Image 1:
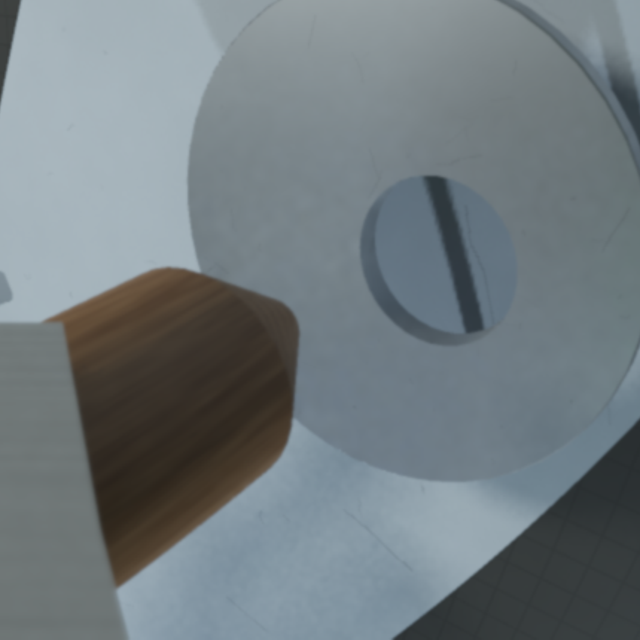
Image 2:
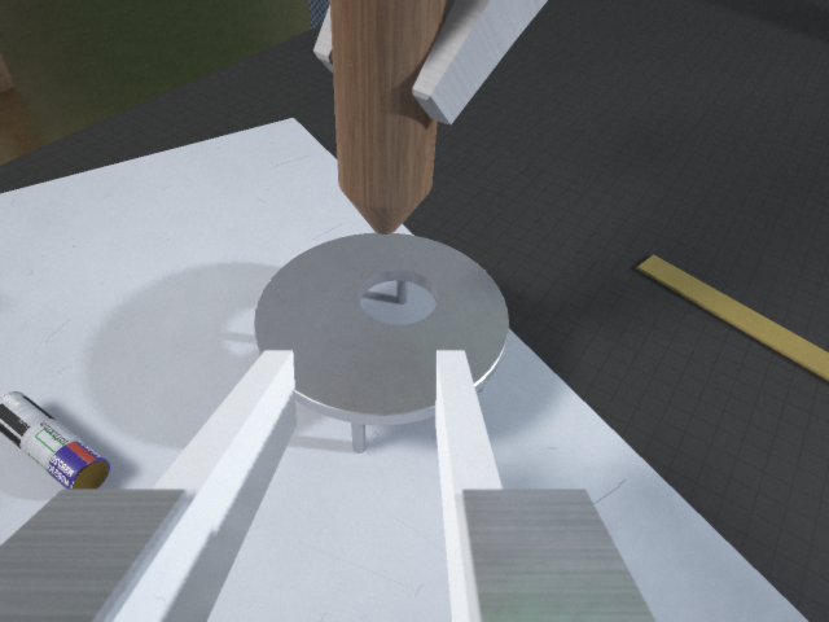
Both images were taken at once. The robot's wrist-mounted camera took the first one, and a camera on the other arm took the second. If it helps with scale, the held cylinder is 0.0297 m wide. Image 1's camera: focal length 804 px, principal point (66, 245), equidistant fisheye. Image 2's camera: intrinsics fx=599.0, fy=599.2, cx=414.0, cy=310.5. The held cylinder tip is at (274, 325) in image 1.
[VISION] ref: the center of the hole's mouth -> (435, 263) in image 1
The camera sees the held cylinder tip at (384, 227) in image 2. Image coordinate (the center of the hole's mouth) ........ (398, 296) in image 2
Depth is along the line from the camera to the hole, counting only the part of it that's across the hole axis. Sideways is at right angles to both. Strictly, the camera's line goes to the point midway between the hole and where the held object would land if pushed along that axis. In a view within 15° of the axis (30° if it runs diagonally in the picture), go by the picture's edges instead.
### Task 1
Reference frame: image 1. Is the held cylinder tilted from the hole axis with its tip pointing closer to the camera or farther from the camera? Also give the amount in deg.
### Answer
Farther, 1 degree
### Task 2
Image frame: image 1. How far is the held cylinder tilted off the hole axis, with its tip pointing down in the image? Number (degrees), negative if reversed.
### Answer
-1
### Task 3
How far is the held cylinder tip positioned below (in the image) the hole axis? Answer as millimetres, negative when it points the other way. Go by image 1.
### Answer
-6.3
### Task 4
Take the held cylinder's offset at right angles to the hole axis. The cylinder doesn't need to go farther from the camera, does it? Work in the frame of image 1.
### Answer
No, it doesn't.
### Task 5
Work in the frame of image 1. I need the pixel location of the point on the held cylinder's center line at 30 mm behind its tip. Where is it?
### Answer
(128, 420)
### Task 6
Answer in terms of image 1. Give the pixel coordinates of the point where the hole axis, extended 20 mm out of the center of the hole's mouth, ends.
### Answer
(381, 304)
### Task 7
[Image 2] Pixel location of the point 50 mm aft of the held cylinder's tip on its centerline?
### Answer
(387, 81)
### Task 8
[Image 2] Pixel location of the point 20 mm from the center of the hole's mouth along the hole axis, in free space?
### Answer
(399, 256)
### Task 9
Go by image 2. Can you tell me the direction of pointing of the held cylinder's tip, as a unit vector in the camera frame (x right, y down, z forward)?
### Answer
[-0.05, 0.72, 0.69]
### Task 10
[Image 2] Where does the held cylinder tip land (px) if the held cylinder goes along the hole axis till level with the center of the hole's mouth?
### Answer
(384, 306)
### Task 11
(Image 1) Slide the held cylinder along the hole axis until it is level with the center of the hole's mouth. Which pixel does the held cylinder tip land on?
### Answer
(397, 245)
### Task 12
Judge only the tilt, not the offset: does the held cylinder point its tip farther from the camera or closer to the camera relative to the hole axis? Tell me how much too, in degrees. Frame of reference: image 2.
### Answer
Closer, 1 degree
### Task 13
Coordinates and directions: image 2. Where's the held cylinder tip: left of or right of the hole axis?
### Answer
Left
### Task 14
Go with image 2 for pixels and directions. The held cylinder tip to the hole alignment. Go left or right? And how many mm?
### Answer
Right, 5.2 mm
